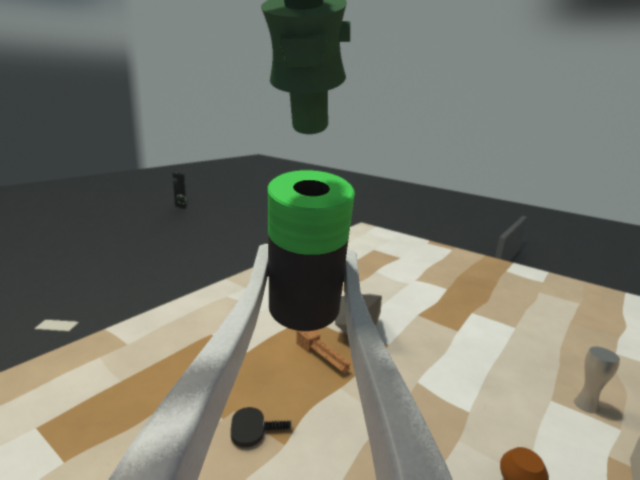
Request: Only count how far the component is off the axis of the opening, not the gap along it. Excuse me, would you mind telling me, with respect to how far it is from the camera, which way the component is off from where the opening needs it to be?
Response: Too far from the camera

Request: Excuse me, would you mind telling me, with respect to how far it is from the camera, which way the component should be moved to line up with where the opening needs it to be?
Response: Nearer the camera

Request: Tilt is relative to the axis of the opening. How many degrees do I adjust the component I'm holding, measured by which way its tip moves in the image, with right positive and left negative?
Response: -6°

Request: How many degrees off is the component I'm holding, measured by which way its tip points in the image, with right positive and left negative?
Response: 6°

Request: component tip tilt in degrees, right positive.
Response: 6

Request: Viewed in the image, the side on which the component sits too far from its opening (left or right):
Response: Left

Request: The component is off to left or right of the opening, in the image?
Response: Left

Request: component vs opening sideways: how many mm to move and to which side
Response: 1 mm, right

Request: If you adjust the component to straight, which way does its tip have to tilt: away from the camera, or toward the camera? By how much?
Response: Toward the camera, 10 degrees
